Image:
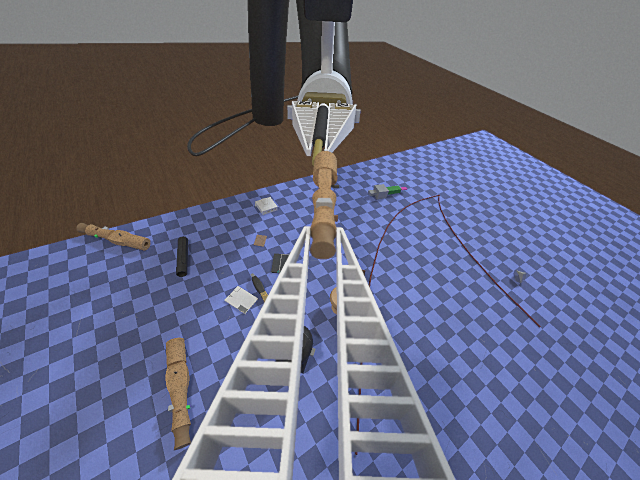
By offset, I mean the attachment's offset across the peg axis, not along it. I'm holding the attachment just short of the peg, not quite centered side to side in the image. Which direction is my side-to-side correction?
Leftward.
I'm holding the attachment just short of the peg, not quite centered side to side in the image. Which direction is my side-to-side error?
Rightward.
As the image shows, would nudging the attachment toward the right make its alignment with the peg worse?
Yes
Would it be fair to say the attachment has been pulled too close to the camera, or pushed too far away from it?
pulled
